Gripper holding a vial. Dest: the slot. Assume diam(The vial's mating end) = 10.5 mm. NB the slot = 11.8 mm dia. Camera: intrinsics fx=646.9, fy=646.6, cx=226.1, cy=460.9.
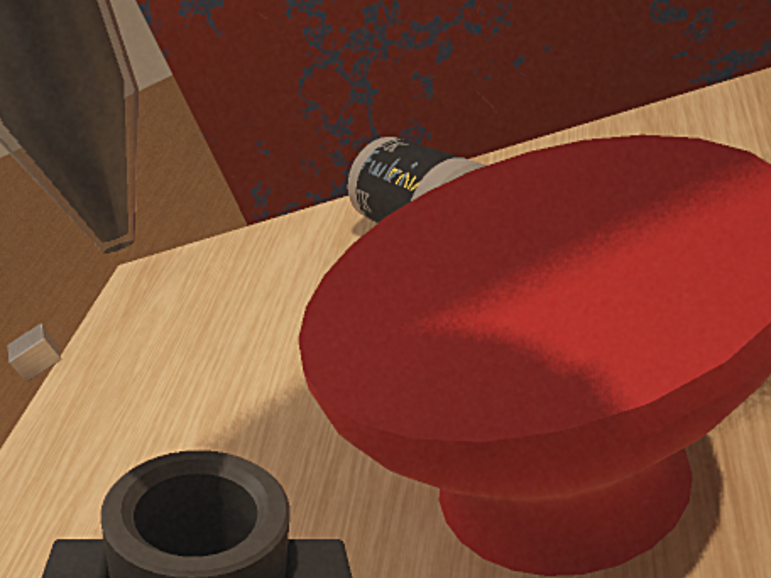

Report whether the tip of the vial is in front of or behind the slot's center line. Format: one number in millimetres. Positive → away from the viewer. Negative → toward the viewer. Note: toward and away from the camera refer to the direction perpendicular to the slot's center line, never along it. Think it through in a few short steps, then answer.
Tip at (118, 247), slot at (195, 503)
Gap along the axis ≈ 23.0 mm
Pushed straight in, it lands at (142, 478)
Its miss has a component of 29.6 px away from the viewer
Scale that way ≈ 6.62 px/mm
Offset = 29.6 / 6.62 = 4.5 mm
Final answer: 4.5

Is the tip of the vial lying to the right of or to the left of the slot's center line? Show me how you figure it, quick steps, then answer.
Tip at (118, 247), slot at (195, 503)
Gap along the axis ≈ 23.0 mm
Pushed straight in, it lands at (142, 478)
Its miss has a component of 51.2 px to the left
Scale that way ≈ 10.38 px/mm
Offset = 51.2 / 10.38 = 4.9 mm
Final answer: left

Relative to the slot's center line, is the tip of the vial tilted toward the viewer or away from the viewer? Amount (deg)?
toward, 8°

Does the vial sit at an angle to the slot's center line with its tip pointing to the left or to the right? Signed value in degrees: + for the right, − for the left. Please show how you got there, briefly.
Tip at (118, 247)
10 mm back along its center line: (65, 106)
If it were straight, that would be at (104, 100)
The difference has a component of 40.9 px to the left
At about 14.7 px/mm, that's 40.9 / 14.7 = 2.8 mm
Its back end leans asin(2.8 / 10) = 16° that way, so its tip points to the right
Final answer: 16

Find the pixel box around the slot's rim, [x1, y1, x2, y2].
[132, 465, 257, 548]

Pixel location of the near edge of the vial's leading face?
(117, 250)

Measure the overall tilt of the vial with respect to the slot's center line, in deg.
18°
